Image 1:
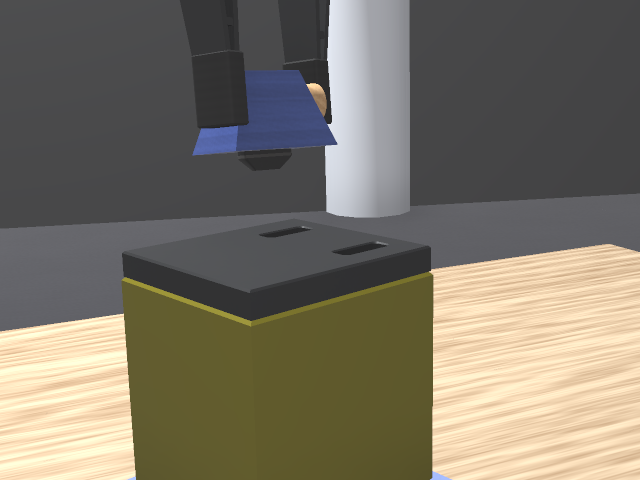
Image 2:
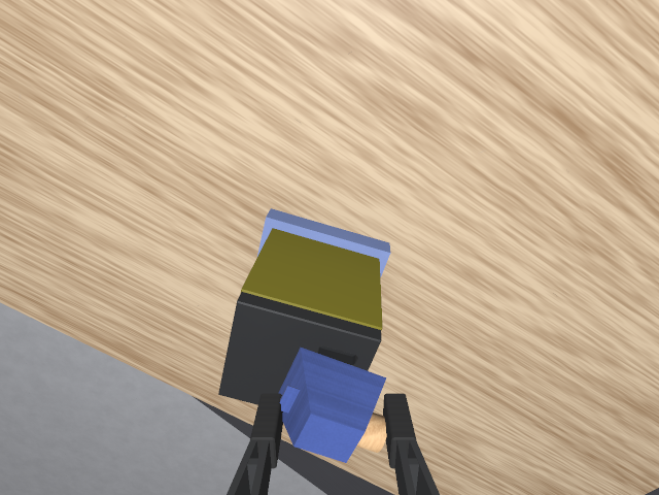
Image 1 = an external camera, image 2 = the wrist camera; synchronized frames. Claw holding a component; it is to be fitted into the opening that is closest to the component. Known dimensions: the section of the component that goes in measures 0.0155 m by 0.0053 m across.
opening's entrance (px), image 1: (286, 231)
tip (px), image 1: (266, 169)
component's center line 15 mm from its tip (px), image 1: (262, 116)
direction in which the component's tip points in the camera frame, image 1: [0.07, 0.99, 0.09]
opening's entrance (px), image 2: (337, 356)
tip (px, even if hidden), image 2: (329, 379)
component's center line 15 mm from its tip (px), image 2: (329, 409)
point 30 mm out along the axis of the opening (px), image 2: (331, 417)
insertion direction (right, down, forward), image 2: [0.08, -0.47, 0.88]
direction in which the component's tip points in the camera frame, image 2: [0.00, -0.37, 0.93]
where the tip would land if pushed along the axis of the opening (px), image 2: (333, 346)
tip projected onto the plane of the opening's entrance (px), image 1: (268, 231)
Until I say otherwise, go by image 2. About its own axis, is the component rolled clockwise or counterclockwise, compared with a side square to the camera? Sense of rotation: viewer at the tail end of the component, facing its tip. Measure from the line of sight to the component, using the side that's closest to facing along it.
clockwise
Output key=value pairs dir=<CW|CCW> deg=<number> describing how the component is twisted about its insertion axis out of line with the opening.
dir=CW deg=7.4
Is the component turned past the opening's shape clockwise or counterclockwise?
clockwise
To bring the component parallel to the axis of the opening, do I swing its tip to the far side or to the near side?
near side
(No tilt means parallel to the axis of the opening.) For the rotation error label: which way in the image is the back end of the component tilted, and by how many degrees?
Right, 4.1°
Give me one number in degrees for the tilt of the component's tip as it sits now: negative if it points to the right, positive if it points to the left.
+4.1°
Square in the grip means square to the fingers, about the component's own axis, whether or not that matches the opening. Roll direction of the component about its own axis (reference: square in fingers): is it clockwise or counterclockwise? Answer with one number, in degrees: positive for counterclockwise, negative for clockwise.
-23.3
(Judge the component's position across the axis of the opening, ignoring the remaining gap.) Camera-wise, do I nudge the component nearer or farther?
farther
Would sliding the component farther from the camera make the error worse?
No
